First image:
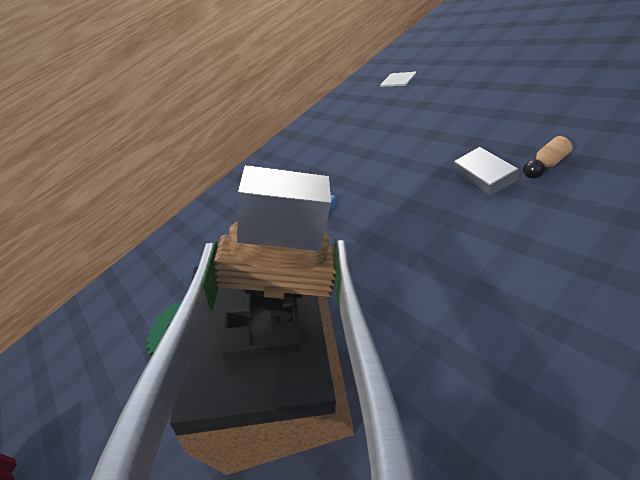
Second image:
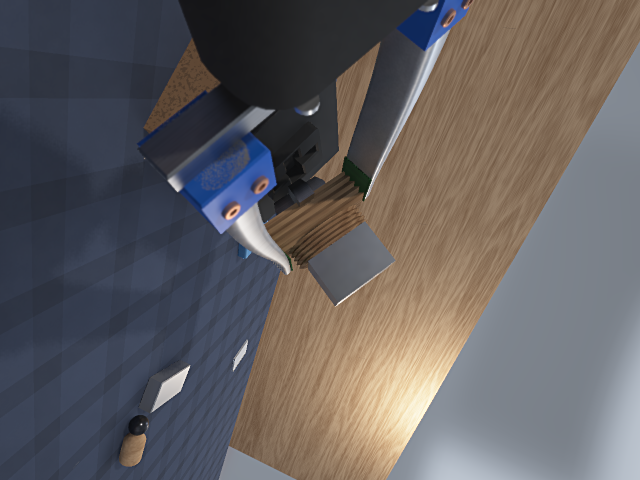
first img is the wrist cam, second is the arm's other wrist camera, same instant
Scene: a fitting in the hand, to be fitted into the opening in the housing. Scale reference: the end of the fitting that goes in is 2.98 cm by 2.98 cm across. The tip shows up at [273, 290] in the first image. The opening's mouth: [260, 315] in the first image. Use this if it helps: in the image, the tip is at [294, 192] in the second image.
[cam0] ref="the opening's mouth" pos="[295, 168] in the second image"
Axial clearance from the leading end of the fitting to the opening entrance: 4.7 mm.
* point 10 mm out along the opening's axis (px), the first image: [257, 301]
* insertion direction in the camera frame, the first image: [0.00, 0.76, 0.65]
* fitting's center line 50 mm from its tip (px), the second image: [352, 269]
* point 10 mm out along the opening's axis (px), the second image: [310, 181]
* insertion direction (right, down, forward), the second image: [-0.71, -0.68, 0.19]
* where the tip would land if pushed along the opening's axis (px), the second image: [288, 186]
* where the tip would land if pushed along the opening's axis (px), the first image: [274, 296]
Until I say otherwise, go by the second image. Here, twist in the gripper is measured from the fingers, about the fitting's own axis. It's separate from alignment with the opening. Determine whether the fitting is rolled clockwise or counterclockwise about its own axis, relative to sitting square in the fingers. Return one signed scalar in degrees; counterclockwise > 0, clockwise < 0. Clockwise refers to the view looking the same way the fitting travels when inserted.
0
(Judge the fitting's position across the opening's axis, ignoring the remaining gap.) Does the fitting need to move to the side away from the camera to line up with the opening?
No
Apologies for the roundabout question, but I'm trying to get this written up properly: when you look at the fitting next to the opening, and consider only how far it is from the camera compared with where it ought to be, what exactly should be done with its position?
Move it closer to the camera
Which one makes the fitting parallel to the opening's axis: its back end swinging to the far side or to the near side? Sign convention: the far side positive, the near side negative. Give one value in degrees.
+1
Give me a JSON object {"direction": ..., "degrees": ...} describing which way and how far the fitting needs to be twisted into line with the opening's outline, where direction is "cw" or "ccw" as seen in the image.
{"direction": "ccw", "degrees": 6}
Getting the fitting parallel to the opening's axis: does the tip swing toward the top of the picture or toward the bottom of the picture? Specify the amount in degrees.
down, 9°
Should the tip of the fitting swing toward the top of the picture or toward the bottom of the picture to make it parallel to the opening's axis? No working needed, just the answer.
down
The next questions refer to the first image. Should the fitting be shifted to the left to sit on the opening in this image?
Yes
